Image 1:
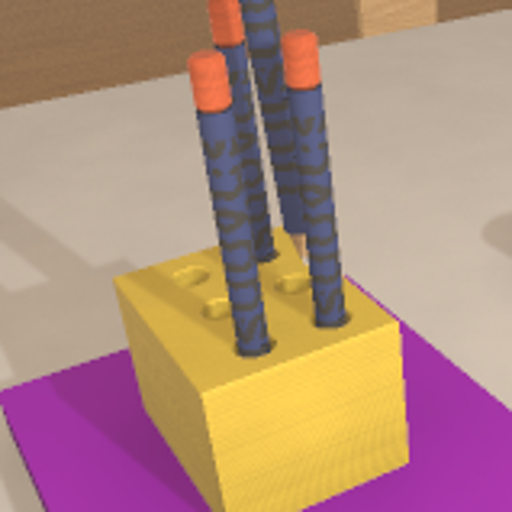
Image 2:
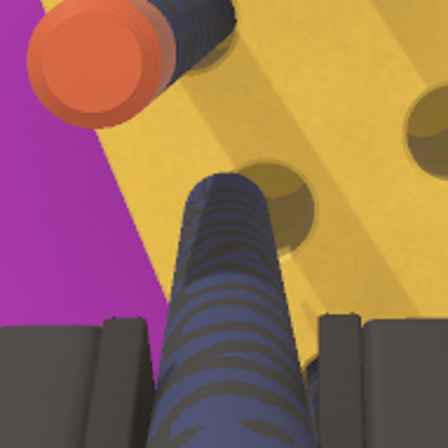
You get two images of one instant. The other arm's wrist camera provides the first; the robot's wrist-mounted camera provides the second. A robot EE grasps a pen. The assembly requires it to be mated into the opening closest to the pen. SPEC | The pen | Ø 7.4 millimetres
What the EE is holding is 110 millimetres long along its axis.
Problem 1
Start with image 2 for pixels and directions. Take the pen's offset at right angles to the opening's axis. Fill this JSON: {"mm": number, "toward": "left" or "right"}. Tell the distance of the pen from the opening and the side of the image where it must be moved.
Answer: {"mm": 4, "toward": "right"}
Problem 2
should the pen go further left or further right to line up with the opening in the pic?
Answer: further right
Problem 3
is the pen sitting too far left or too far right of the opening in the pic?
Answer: too far left
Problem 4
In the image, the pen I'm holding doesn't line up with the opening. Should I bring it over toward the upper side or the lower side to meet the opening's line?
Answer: lower
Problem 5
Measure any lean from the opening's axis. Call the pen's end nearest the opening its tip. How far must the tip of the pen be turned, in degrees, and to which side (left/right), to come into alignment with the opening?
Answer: 3.1 degrees, right
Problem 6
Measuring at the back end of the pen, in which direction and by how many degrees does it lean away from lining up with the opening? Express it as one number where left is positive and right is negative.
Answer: -3.1°
